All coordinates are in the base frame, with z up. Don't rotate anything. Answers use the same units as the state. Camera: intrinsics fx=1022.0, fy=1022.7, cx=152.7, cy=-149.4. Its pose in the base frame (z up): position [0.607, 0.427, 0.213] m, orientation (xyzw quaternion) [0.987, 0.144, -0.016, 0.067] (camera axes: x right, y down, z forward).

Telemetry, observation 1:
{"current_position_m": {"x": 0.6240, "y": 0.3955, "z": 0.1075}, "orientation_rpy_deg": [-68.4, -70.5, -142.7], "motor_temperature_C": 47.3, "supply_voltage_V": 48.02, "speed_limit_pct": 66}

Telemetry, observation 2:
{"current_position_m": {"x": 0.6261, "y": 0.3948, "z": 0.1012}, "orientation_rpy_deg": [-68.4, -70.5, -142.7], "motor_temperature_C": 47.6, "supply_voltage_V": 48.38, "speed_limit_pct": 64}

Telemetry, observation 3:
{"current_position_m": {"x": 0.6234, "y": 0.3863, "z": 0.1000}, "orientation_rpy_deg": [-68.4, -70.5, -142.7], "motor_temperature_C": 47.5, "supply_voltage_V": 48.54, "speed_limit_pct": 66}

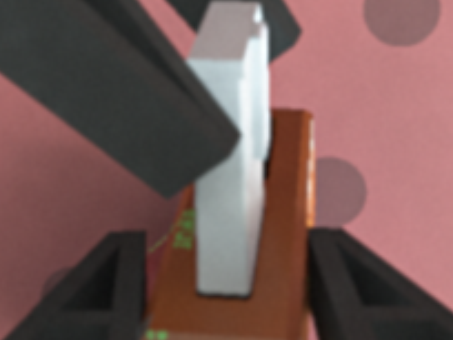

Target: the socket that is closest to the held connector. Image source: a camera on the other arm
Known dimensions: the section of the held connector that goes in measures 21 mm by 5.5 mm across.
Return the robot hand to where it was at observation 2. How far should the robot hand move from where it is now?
{"x": 0.0027, "y": 0.0085, "z": 0.0012}
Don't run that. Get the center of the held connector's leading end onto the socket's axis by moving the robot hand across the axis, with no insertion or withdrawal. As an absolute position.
{"x": 0.6233, "y": 0.3863, "z": 0.0999}
